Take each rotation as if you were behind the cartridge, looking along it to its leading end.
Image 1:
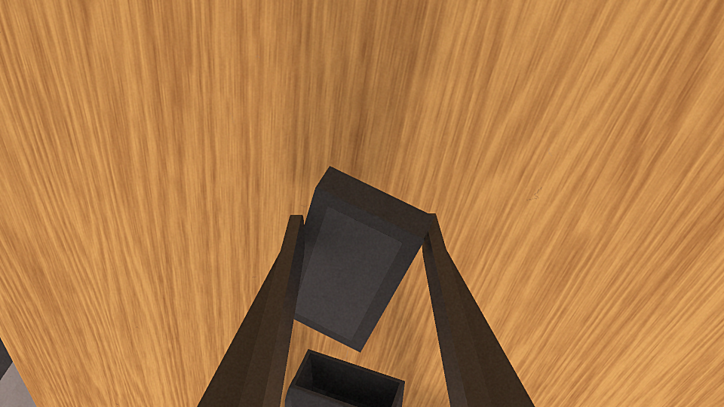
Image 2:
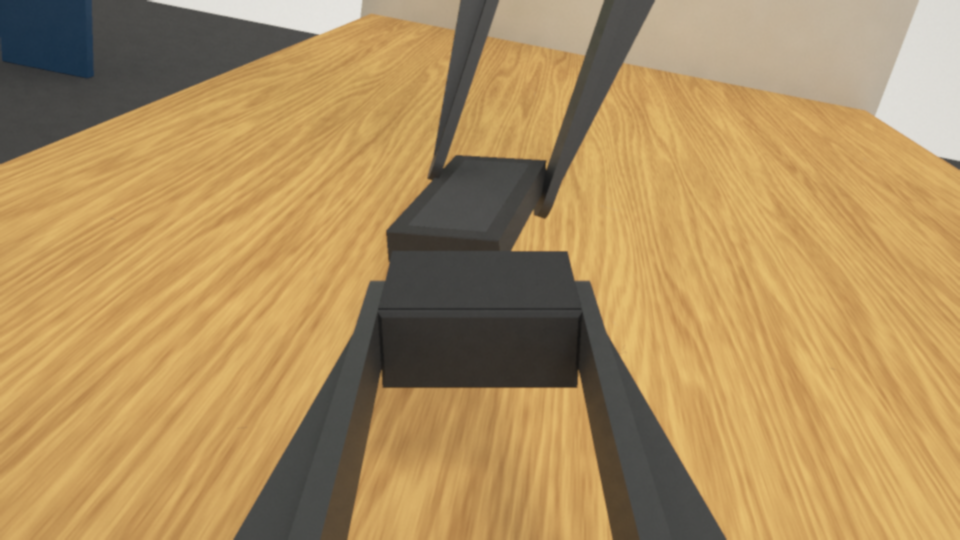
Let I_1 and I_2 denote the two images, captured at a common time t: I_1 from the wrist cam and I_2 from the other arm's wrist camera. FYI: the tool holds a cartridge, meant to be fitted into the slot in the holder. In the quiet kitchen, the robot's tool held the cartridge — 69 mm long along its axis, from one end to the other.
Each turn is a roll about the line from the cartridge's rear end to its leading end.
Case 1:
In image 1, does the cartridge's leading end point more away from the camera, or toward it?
Away

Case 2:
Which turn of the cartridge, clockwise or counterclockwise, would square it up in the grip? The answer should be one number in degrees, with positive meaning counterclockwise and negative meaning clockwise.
23

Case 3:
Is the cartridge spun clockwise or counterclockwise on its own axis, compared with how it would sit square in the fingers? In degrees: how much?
23° clockwise
